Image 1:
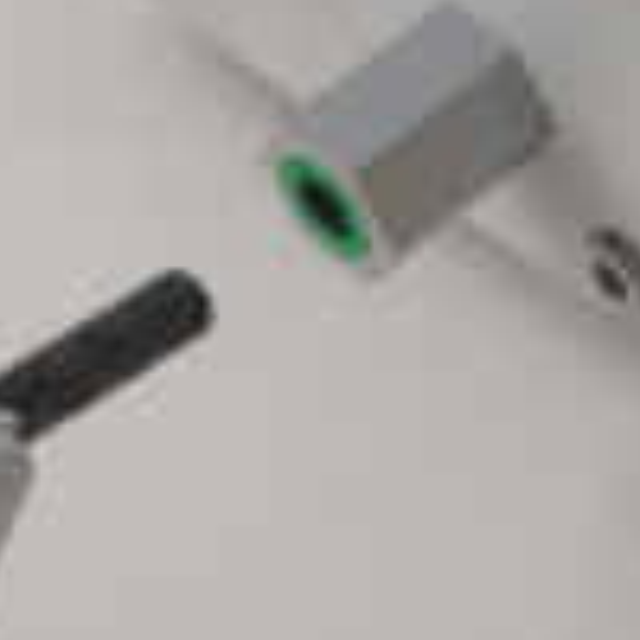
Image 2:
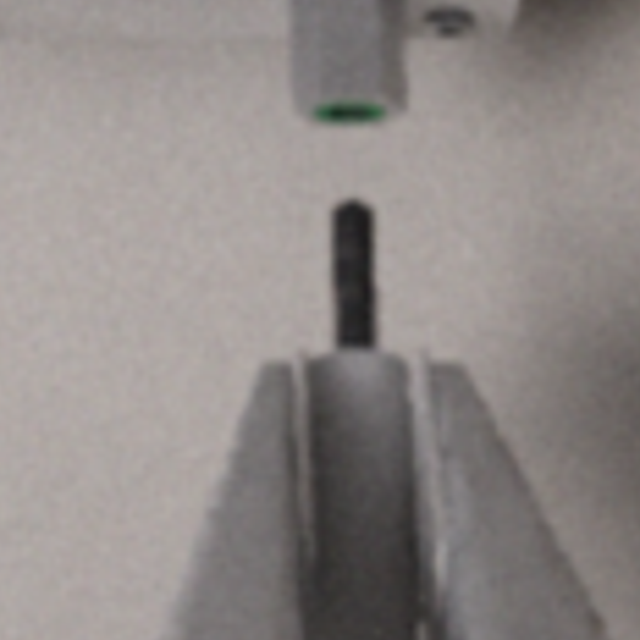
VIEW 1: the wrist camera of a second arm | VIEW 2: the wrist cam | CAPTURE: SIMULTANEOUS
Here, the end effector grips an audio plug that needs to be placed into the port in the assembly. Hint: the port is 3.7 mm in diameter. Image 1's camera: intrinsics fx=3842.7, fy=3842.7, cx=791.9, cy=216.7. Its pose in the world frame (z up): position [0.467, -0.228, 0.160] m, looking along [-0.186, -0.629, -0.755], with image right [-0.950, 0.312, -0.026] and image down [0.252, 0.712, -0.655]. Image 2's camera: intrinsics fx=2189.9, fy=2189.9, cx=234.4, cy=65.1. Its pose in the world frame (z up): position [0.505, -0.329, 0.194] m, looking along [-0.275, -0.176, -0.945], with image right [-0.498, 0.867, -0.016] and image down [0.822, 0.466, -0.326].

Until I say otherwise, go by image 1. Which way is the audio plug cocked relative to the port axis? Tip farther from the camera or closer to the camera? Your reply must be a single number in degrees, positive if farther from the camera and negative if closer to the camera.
8
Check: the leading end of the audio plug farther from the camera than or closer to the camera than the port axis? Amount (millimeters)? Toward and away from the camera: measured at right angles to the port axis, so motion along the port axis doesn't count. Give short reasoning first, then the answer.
Image 1: tip at [196, 296], port at [325, 207]
Image 2: tip at [352, 206], port at [349, 112]
Let g be the gap along the axis, d the offset away from image 1's camera, and s the offset downward in image 1
s ≈ -0.4 mm
In image 1 it looks 7.3 mm out along the axis: 0.92 g + 0.39 d = 7.3
In image 2 it looks 0.1 mm across the axis (right is positive): -0.62 d + 0.79 s = 0.1
Solving: g = 8.2 mm, d = -0.7 mm
Final answer: 0.7 mm closer
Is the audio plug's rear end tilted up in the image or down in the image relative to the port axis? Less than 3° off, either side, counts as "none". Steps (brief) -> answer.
Tip at [196, 296]
10 mm back along its center line: [28, 399]
If it were straight, that would be at [32, 424]
The difference has a component of 22.0 px up in the image
At about 22.21 px/mm, that's 22.0 / 22.21 = 1.0 mm
Its rear end leans asin(1.0 / 10) = 6° that way, so its tip points down in the image
Final answer: up
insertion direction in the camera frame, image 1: [0.67, -0.57, 0.47]
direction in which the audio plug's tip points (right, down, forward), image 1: [0.66, -0.45, 0.60]
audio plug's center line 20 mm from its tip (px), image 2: [358, 443]
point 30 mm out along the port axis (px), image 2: [355, 479]
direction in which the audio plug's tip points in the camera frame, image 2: [0.00, -0.87, 0.49]
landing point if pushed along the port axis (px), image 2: [350, 109]
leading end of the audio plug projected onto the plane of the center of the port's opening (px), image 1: [323, 196]
